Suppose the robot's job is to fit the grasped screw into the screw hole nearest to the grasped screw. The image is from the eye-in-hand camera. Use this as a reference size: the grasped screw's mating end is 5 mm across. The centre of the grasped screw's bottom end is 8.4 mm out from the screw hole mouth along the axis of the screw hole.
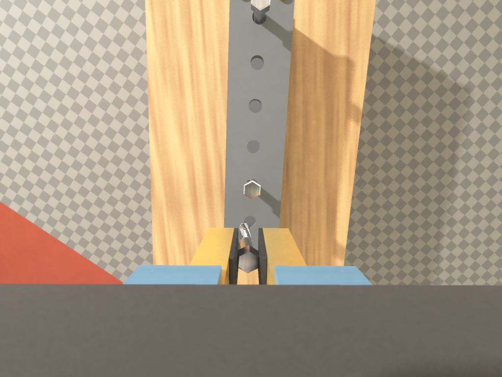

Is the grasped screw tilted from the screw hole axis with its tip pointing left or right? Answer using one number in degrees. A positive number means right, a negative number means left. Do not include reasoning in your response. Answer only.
-4
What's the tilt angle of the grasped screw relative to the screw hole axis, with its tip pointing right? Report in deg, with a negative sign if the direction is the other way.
-4
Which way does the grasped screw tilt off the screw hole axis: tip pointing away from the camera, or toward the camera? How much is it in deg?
0°
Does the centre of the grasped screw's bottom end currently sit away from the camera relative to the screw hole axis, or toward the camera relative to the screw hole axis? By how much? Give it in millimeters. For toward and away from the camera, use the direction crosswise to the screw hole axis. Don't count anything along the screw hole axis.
0.3 mm away
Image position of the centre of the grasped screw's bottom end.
(244, 227)
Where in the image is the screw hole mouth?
(250, 221)
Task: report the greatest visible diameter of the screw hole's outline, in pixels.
12
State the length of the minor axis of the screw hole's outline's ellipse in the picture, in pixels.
12
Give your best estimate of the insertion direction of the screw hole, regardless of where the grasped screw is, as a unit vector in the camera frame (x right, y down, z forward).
[-0.01, -0.17, 0.98]
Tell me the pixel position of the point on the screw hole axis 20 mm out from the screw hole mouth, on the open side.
(250, 235)
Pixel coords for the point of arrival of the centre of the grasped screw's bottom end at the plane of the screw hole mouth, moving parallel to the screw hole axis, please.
(244, 222)
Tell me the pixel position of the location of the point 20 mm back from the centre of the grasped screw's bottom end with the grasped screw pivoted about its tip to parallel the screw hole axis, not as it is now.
(243, 243)
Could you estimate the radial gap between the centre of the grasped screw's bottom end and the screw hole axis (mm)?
3.0
